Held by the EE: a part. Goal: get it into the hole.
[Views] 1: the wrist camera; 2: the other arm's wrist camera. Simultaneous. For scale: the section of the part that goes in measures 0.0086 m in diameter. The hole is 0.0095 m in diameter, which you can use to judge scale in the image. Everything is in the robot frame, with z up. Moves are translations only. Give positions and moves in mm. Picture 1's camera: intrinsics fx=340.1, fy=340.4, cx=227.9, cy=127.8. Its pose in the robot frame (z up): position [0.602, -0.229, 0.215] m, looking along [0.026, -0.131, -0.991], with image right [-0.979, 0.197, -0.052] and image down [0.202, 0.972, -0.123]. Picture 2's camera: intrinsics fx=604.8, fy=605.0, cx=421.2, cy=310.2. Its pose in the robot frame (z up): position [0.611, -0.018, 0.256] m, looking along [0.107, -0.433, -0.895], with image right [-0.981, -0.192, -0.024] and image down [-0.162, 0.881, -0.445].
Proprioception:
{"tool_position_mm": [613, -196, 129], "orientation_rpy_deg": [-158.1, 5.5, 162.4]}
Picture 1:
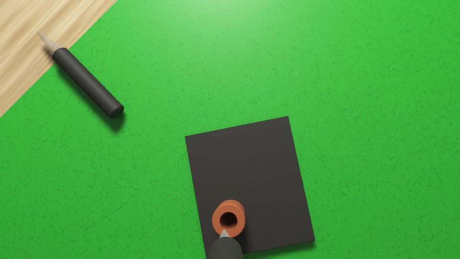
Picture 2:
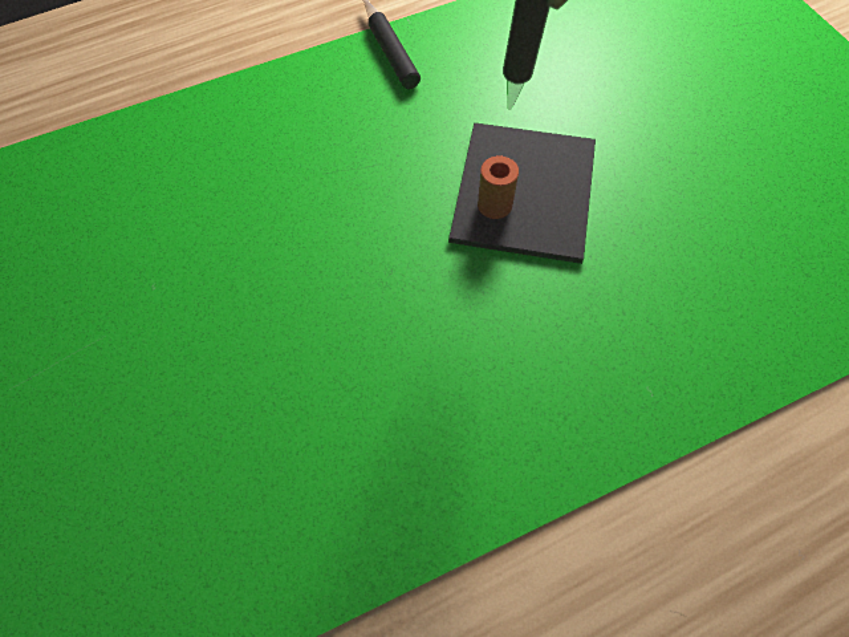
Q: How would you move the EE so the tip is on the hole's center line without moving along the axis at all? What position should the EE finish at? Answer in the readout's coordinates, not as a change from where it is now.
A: [613, -195, 129]
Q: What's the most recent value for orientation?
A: [-158.1, 5.5, 162.4]
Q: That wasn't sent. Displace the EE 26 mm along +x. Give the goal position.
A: [639, -196, 129]
